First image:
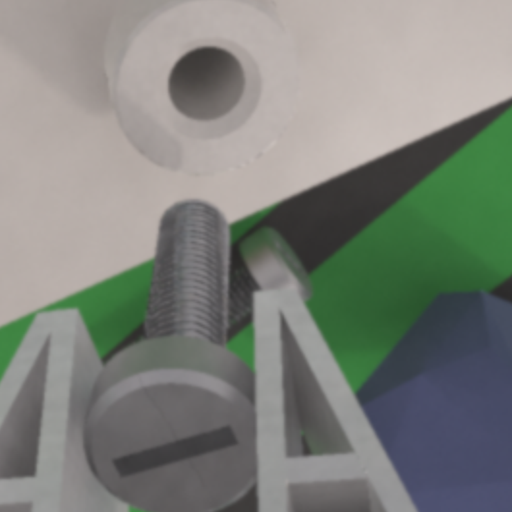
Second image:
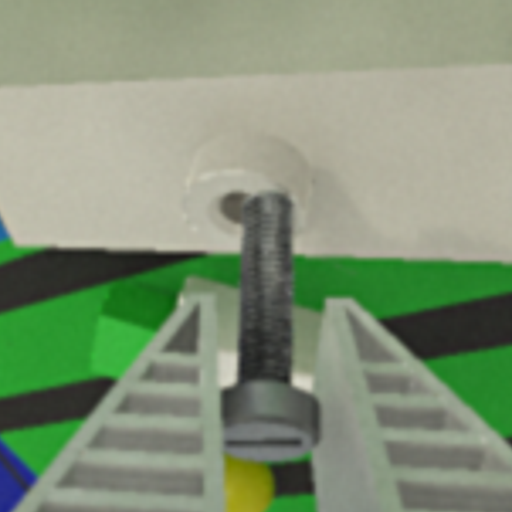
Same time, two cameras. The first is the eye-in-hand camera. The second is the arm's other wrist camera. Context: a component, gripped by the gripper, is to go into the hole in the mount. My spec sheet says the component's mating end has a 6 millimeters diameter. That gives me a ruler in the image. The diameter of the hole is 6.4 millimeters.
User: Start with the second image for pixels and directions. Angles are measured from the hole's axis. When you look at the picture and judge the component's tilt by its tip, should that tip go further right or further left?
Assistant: The tip should go further right.
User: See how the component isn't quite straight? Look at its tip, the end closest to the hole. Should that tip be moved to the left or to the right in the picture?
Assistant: Right
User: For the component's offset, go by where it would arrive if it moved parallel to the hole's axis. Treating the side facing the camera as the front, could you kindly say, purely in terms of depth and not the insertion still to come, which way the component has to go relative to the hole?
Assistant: Toward the back
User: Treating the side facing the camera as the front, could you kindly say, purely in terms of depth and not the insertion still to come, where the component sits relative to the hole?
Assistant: In front of it
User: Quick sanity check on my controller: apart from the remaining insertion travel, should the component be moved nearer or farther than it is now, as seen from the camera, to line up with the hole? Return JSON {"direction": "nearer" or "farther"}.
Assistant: {"direction": "farther"}
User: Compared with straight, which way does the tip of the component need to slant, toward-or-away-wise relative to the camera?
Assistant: Away from the camera
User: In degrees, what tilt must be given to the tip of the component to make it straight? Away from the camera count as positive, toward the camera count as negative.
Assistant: +4°
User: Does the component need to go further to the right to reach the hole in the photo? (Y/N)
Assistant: N
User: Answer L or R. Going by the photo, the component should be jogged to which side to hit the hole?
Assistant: L
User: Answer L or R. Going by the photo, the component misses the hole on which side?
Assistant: R
